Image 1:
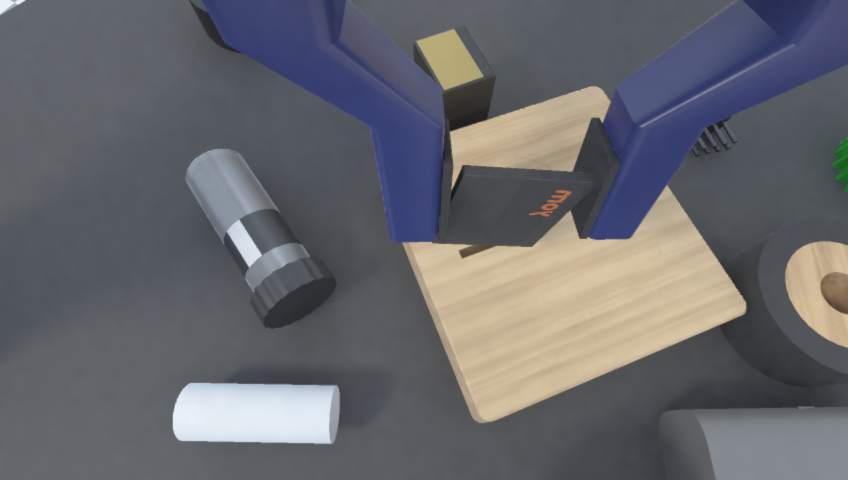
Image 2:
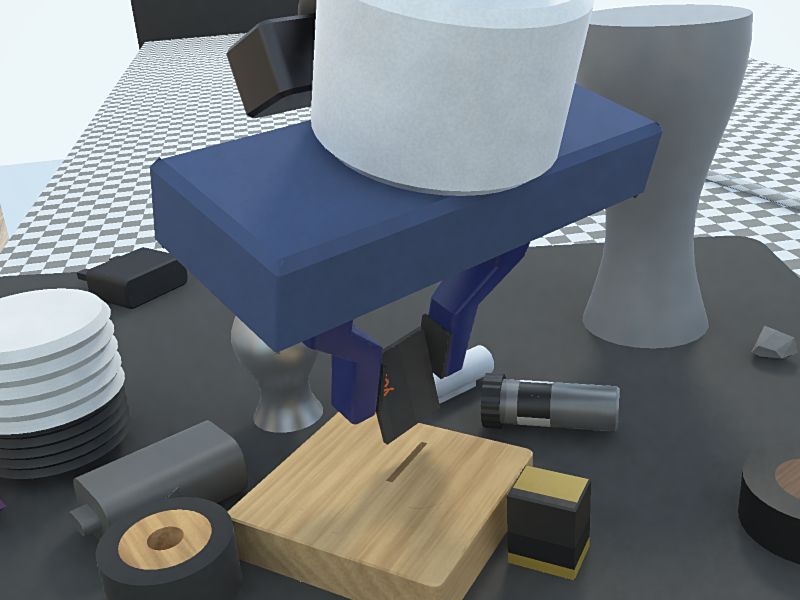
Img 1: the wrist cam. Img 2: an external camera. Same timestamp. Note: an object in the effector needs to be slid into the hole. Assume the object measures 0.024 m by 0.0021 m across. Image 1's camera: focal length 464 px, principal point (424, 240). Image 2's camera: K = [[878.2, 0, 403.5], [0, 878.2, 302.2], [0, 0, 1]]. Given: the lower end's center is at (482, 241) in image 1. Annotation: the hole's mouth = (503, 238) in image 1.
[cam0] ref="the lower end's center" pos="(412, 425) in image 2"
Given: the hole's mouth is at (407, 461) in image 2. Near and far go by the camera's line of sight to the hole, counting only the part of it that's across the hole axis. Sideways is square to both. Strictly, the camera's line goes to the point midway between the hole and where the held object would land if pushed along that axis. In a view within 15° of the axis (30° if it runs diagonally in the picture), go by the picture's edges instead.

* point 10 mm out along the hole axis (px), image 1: (510, 221)
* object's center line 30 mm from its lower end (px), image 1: (527, 179)
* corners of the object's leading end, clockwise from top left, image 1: (431, 235), (530, 239), (531, 247), (431, 243)
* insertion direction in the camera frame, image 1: [-0.01, 0.39, 0.92]
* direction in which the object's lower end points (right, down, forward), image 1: [-0.15, 0.36, 0.92]
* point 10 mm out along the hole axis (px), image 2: (405, 435)
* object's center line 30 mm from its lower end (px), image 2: (394, 349)
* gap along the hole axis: 9 mm
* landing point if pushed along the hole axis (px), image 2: (414, 447)
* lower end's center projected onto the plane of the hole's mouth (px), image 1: (478, 255)
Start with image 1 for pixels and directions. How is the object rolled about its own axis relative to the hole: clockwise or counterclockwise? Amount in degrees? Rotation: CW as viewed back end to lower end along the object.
clockwise, 20 deg
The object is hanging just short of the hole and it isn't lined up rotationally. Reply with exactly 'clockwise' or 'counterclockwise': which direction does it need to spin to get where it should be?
counterclockwise
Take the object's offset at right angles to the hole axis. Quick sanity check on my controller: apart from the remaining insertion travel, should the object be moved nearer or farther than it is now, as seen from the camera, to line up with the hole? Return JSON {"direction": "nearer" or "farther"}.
{"direction": "farther"}
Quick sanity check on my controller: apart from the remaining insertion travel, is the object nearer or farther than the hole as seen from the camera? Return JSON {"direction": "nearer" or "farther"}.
{"direction": "nearer"}
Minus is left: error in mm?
-5 mm
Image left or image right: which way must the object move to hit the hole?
Image right
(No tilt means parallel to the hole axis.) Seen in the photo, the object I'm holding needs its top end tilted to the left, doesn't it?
Yes
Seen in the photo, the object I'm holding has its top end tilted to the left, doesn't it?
No
